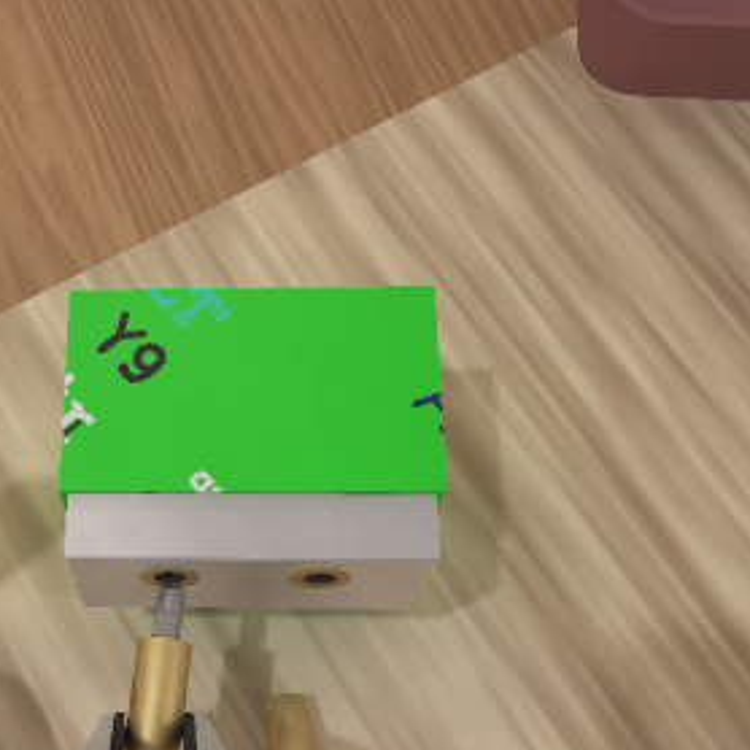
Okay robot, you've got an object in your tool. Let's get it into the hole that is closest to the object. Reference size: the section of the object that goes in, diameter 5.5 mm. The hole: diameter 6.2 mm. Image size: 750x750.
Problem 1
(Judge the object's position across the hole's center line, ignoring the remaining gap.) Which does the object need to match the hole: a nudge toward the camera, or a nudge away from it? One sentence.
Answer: It needs a nudge toward the camera.
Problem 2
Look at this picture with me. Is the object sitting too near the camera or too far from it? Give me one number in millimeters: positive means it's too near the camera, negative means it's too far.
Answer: -5 mm
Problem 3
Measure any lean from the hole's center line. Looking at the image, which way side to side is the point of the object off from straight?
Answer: Right
